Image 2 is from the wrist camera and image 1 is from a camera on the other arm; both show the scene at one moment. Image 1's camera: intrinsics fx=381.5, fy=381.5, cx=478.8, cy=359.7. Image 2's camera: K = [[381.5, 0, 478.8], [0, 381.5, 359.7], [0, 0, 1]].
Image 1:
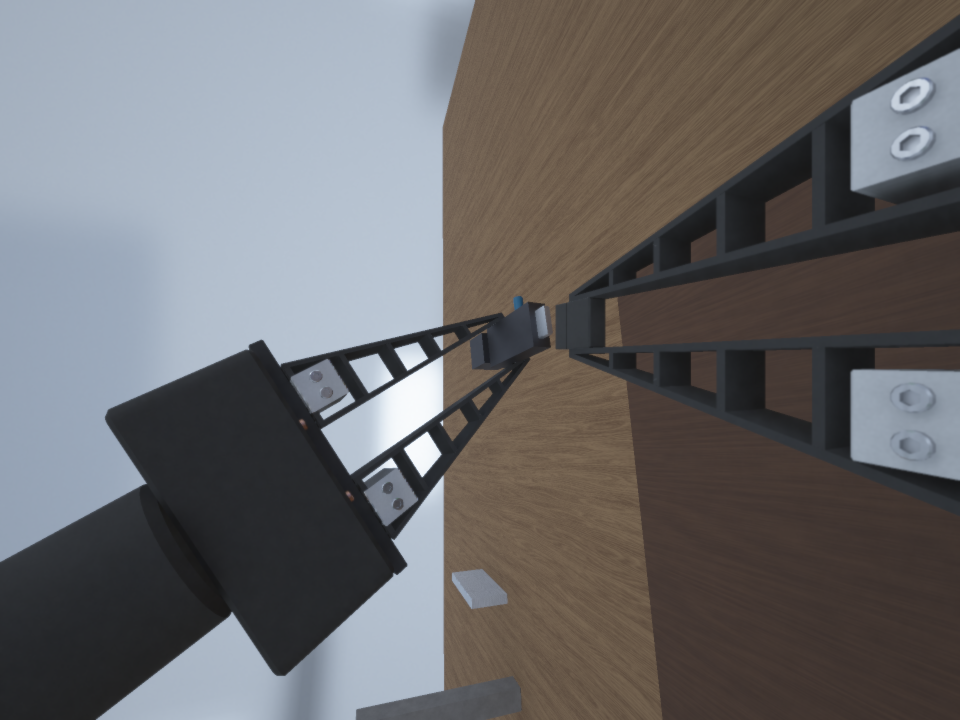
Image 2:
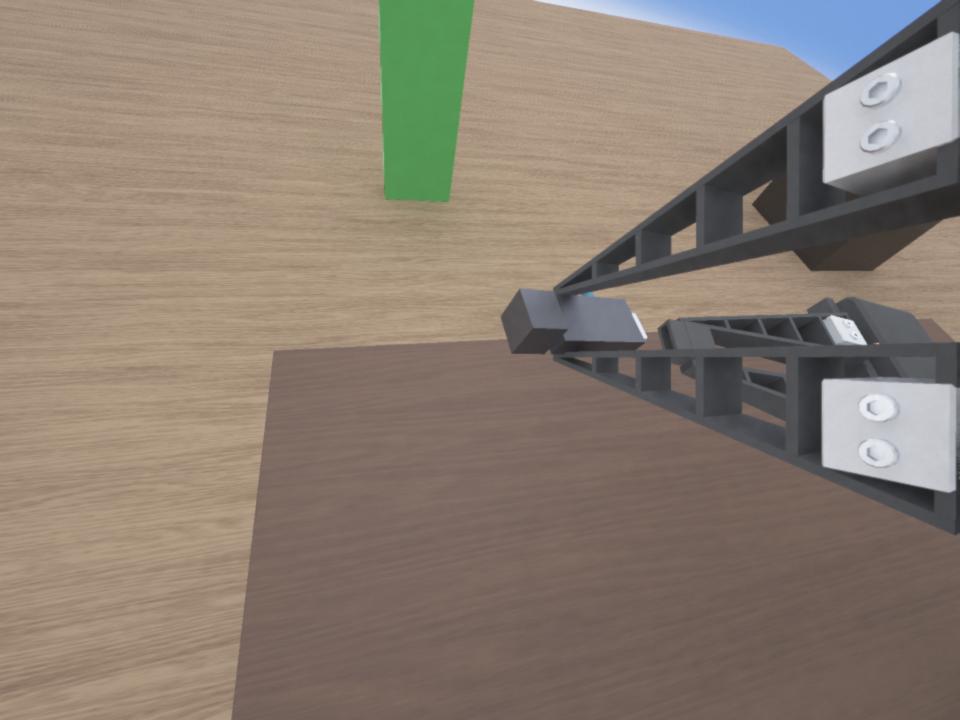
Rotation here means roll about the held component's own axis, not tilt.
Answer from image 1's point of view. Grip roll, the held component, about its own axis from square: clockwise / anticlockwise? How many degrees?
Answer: 31 degrees clockwise

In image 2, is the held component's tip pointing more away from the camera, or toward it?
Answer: away
